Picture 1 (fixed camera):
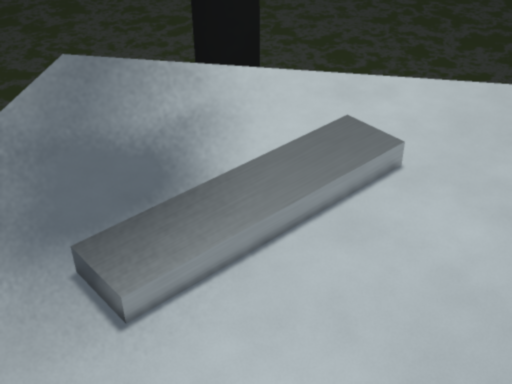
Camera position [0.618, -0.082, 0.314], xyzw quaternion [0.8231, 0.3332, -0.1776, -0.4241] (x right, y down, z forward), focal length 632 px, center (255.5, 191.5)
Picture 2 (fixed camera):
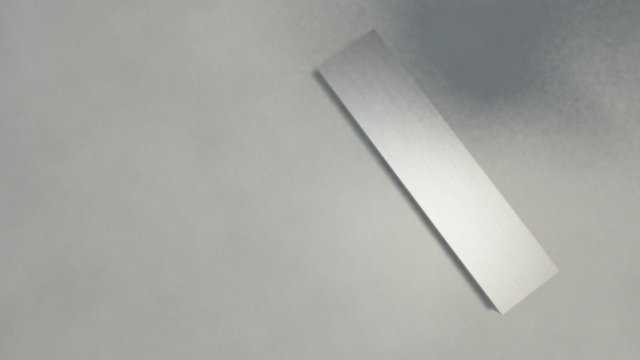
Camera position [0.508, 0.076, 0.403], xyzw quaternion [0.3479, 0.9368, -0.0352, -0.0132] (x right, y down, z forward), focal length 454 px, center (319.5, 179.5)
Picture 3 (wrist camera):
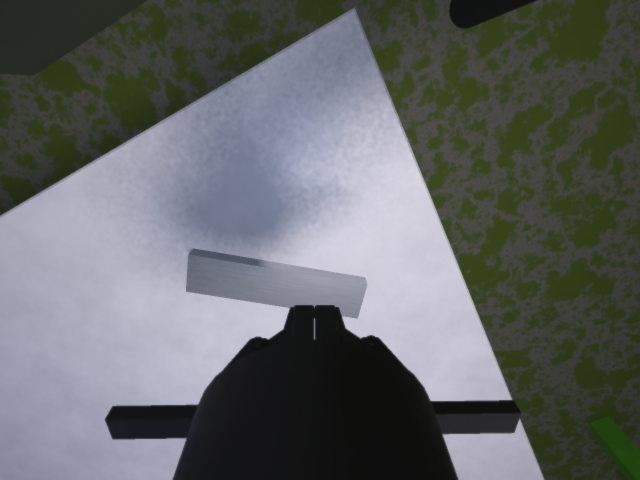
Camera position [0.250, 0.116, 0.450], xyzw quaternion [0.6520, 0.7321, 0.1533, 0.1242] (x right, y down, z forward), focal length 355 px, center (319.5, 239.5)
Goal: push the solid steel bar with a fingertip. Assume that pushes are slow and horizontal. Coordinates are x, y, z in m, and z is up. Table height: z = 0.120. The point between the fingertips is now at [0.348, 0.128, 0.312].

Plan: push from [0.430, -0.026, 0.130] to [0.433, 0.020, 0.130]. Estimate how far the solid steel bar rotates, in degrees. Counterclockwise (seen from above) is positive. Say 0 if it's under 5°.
0
